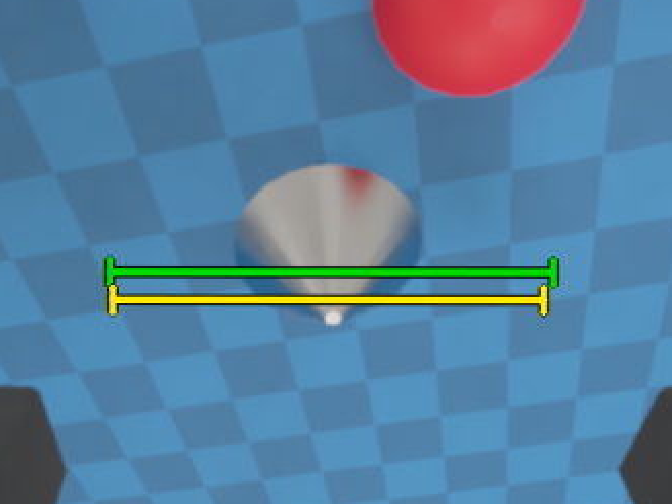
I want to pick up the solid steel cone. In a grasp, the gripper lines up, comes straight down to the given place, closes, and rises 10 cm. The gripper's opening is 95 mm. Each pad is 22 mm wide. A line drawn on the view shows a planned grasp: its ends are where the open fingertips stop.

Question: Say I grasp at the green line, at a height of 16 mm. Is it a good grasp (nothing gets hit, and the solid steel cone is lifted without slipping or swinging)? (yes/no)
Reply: no
